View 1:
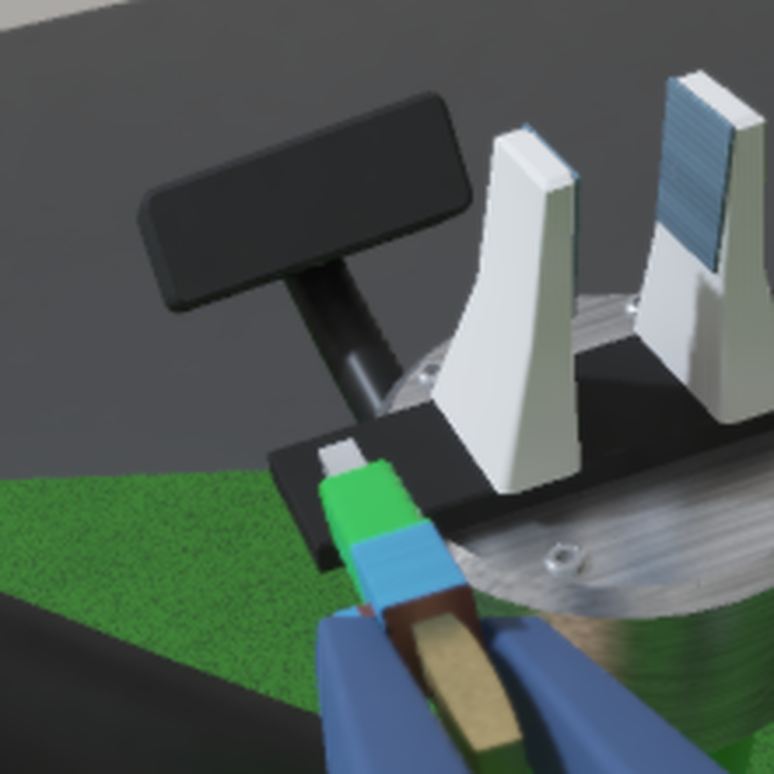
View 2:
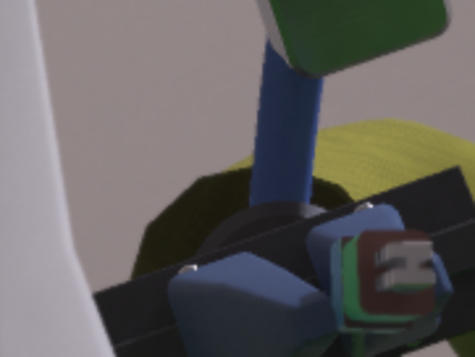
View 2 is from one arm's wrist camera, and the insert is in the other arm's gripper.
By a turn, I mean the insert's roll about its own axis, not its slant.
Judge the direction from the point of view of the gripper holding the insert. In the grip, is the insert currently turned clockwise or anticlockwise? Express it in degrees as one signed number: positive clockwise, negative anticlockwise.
-19

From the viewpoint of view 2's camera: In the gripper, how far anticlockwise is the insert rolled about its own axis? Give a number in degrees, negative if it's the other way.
-19

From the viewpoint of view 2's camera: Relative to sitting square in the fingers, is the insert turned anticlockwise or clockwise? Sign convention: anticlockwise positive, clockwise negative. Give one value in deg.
-19
